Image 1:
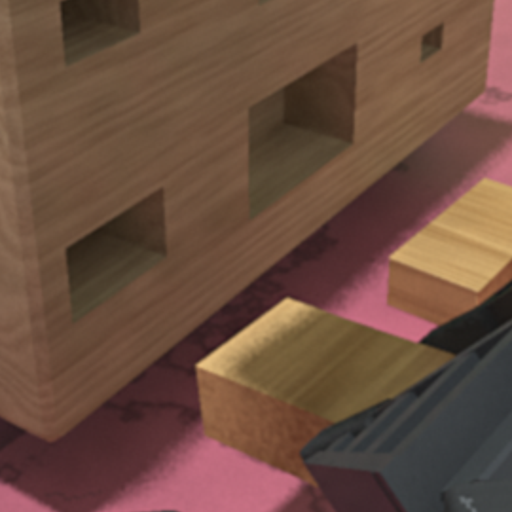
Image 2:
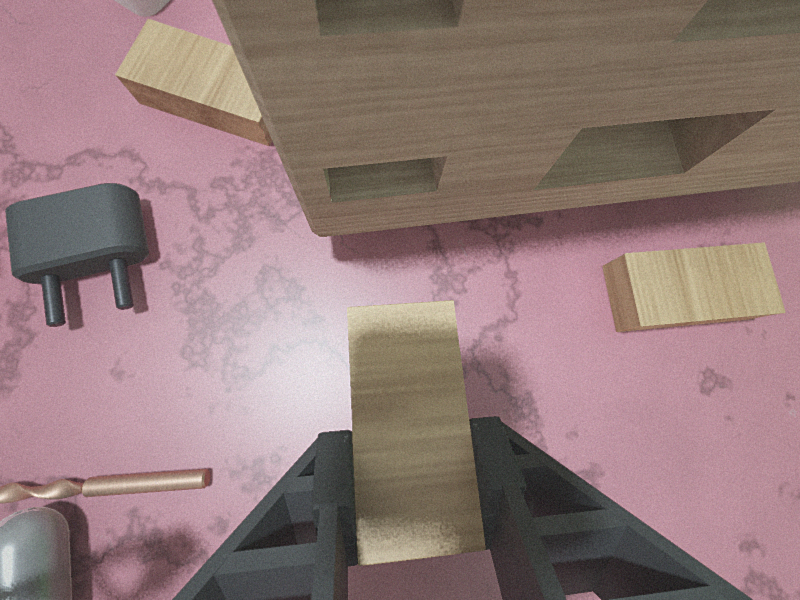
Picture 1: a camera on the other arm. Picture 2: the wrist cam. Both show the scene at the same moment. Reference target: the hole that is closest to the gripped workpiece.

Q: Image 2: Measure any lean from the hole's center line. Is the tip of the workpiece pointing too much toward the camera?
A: No
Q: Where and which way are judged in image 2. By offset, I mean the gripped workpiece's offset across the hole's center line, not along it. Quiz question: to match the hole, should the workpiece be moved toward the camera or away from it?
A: Toward it
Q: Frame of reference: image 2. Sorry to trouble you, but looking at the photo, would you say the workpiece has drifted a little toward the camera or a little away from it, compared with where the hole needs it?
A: away
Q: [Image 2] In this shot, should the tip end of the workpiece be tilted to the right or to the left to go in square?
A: It should be tilted to the left.
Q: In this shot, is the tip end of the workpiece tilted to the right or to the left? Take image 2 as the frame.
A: It's tilted to the right.
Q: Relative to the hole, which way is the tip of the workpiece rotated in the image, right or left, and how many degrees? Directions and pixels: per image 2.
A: Right, 4 degrees
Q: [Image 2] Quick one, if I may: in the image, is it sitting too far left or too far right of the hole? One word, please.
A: left
